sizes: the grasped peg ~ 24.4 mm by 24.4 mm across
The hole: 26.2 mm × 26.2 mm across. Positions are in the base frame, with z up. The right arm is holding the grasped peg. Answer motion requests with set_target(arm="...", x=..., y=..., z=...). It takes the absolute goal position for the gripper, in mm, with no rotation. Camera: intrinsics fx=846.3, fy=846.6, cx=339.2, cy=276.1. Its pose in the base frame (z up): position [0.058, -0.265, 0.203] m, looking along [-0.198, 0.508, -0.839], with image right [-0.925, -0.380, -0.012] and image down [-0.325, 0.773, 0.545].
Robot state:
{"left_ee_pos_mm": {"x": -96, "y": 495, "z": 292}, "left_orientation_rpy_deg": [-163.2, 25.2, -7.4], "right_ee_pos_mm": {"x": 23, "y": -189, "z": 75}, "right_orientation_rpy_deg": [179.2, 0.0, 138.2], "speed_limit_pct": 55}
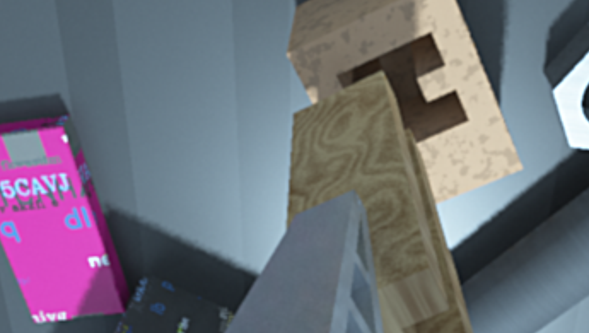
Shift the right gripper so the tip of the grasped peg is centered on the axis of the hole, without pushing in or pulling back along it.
set_target(arm="right", x=14, y=-199, z=75)
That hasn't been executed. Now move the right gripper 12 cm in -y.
set_target(arm="right", x=23, y=-309, z=75)
